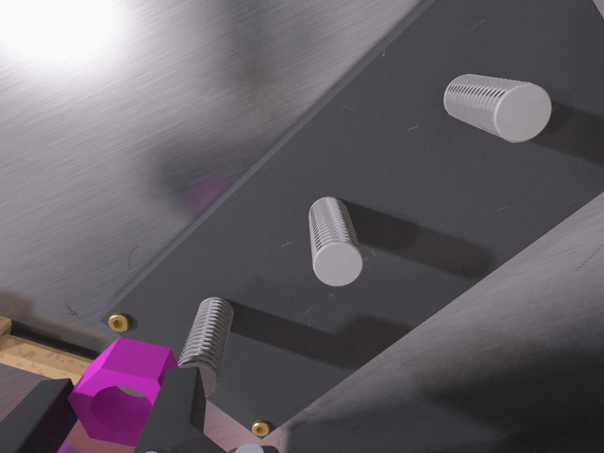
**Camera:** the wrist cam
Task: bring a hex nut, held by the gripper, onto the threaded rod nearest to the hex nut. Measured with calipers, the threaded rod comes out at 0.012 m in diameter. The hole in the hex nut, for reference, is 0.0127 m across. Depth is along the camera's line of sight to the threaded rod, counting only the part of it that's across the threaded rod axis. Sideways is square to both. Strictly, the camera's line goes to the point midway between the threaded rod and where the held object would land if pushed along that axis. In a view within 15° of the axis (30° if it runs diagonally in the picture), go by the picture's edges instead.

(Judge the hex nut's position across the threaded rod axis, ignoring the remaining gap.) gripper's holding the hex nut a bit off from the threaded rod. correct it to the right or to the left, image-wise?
to the right

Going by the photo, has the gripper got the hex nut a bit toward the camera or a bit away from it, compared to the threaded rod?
A bit toward the camera, 6.8 mm.

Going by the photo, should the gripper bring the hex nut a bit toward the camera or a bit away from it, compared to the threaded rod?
A bit away from the camera, 6.8 mm.
